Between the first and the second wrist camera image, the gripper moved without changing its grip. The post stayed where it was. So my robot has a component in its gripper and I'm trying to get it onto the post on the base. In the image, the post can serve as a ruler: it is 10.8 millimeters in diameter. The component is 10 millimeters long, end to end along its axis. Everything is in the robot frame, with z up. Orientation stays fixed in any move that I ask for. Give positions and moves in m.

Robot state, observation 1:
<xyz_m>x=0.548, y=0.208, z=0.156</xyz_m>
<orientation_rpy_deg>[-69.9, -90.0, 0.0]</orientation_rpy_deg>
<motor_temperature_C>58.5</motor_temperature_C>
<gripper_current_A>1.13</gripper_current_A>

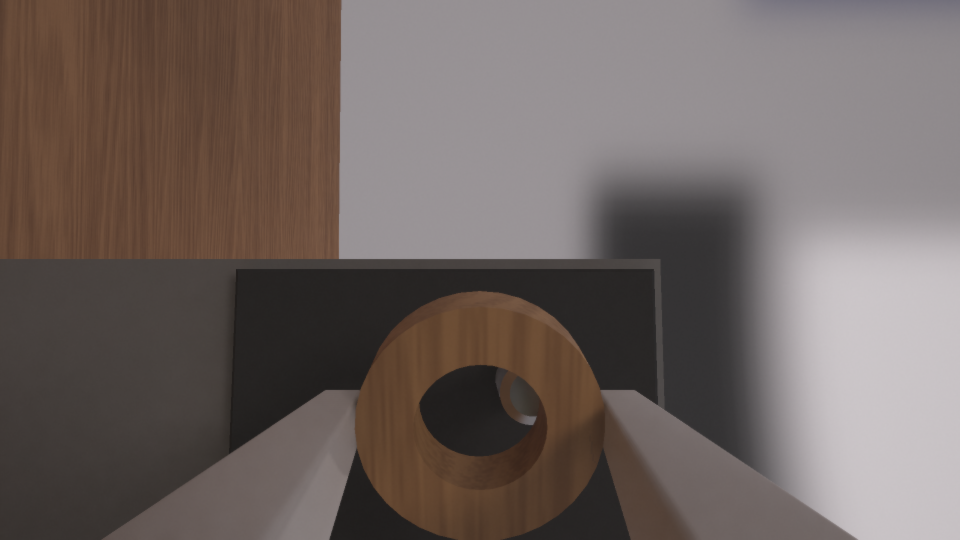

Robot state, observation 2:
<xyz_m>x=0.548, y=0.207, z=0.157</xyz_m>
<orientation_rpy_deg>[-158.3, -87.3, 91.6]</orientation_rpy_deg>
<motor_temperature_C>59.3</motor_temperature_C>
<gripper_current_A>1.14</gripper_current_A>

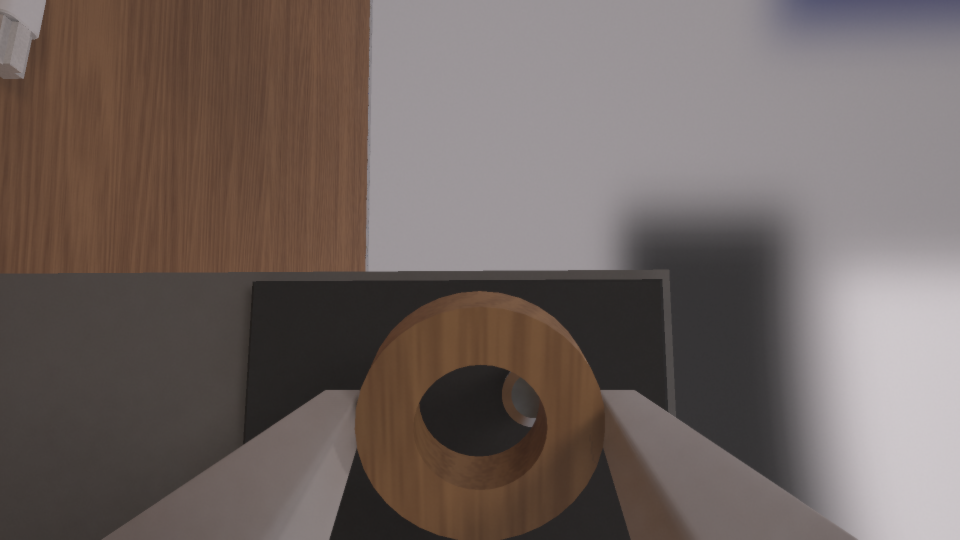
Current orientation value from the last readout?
[-158.3, -87.3, 91.6]

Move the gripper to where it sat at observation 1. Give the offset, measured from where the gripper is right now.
x=0.000, y=0.001, z=-0.001
